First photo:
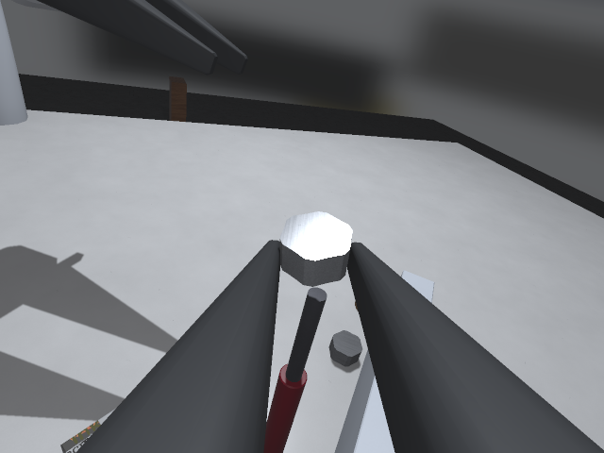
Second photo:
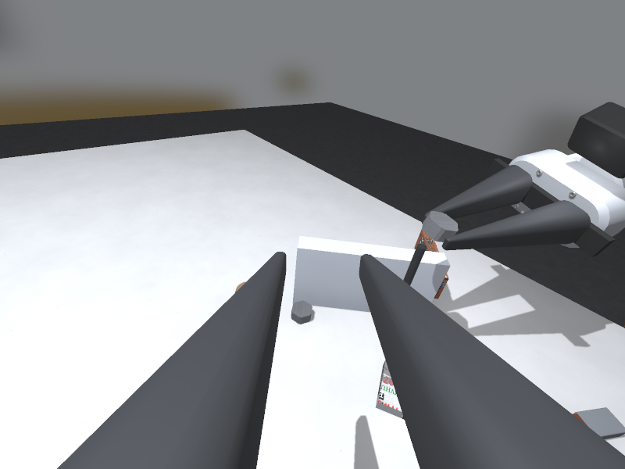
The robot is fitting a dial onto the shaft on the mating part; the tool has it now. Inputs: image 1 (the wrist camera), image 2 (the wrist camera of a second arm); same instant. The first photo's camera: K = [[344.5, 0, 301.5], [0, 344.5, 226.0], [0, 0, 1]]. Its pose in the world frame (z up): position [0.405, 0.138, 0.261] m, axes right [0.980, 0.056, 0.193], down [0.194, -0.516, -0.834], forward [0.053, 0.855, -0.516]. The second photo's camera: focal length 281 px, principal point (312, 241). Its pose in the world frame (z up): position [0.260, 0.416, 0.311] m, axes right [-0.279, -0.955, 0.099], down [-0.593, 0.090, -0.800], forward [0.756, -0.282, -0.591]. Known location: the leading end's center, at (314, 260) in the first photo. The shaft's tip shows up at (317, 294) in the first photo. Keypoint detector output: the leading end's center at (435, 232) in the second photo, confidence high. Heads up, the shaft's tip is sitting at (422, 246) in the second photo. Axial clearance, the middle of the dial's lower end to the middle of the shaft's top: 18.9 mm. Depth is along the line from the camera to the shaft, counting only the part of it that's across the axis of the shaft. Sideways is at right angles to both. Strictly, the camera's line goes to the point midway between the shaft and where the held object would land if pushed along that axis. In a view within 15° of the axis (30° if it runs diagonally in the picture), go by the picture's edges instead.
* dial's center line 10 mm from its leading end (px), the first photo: (316, 240)
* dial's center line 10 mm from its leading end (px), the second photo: (441, 223)
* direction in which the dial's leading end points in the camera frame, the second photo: [-0.28, 0.71, 0.65]
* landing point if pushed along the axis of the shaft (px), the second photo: (427, 249)
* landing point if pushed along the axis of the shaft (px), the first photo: (304, 296)

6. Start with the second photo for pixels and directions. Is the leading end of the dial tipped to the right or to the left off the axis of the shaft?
left

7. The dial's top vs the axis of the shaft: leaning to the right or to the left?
right

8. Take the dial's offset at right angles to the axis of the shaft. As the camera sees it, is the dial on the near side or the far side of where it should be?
the near side

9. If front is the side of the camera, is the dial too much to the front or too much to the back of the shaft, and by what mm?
Too much to the front, 2 mm.

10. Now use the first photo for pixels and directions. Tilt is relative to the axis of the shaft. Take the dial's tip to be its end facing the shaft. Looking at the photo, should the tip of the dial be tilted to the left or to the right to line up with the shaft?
To the left.

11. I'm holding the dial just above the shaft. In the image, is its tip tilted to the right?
Yes

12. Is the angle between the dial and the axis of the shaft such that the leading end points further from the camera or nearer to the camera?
further

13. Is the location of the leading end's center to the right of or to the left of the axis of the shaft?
left

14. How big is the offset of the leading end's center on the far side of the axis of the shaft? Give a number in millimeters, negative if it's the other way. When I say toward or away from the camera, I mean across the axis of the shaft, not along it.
-3

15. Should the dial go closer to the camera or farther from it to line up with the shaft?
Farther
